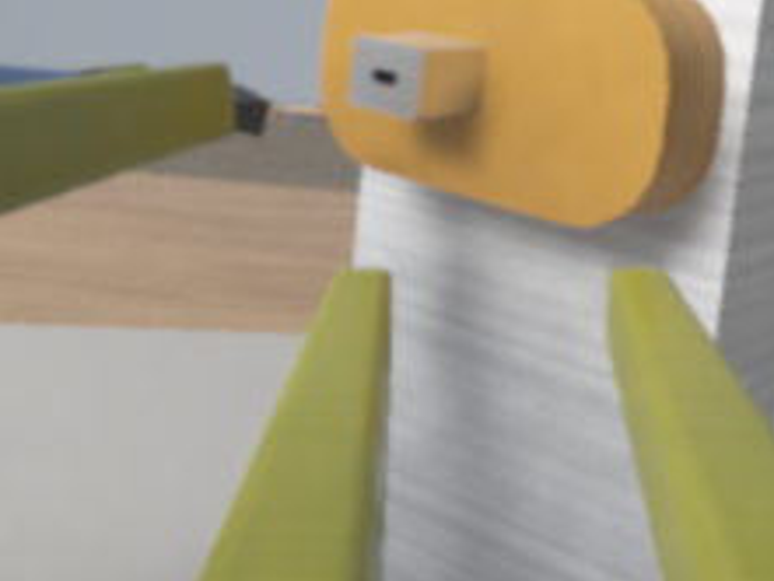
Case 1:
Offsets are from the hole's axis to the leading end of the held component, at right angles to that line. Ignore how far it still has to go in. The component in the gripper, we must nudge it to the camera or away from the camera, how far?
To the camera, 10.1 mm.
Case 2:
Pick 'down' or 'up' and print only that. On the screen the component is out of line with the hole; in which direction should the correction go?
up
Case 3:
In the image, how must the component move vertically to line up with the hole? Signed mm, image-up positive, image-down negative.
+3.8 mm
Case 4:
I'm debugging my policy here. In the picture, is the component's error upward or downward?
Downward
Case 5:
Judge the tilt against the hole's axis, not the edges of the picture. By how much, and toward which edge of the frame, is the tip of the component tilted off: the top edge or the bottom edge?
6.7° toward the bottom edge
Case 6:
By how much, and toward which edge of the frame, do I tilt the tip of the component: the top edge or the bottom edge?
6.7° toward the top edge
